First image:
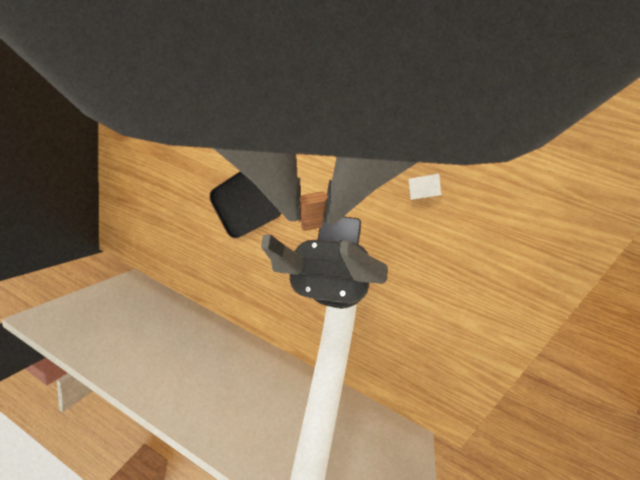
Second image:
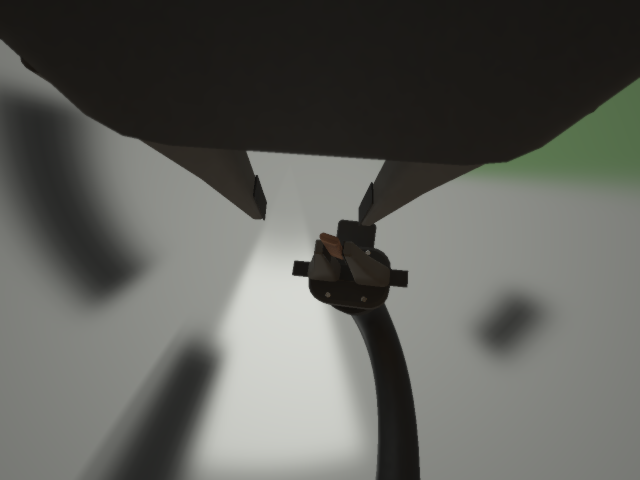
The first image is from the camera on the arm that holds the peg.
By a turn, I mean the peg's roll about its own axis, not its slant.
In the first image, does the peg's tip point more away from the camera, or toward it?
Away
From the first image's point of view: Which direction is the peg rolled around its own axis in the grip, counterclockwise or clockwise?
Counterclockwise
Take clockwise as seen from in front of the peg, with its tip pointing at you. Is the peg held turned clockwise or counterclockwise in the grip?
Clockwise
